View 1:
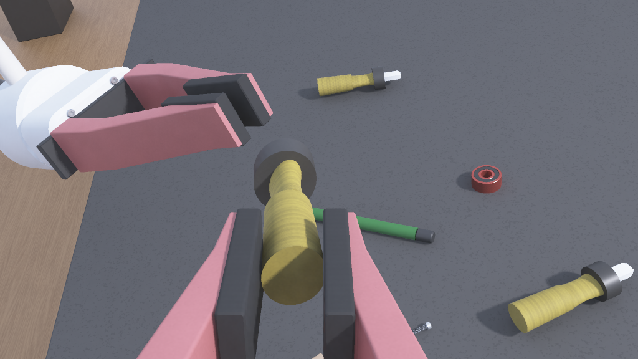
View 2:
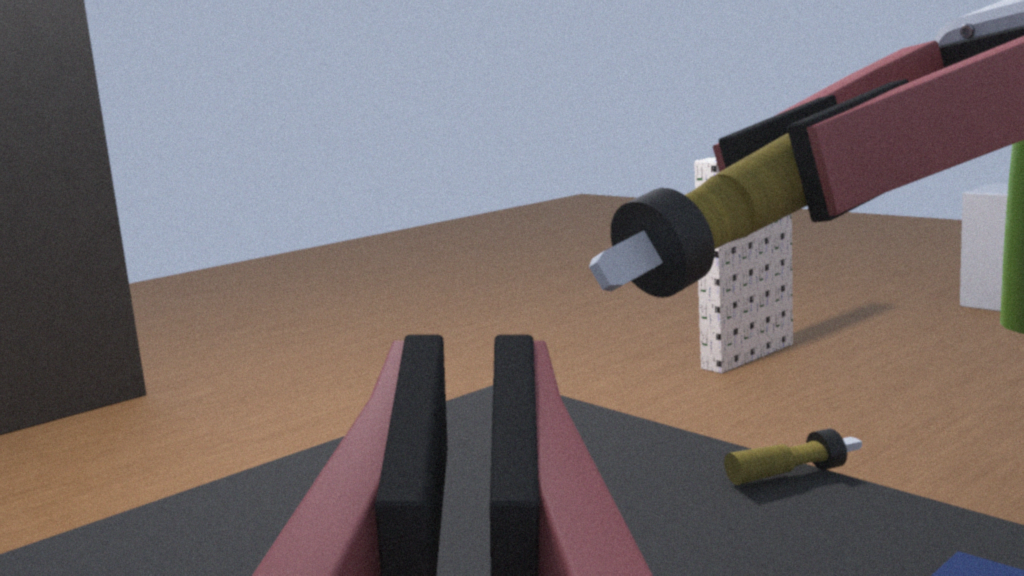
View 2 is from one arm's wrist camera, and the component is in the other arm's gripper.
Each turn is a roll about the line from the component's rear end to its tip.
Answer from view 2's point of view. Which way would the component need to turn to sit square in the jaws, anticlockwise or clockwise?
clockwise
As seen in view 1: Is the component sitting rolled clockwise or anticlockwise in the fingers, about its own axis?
clockwise
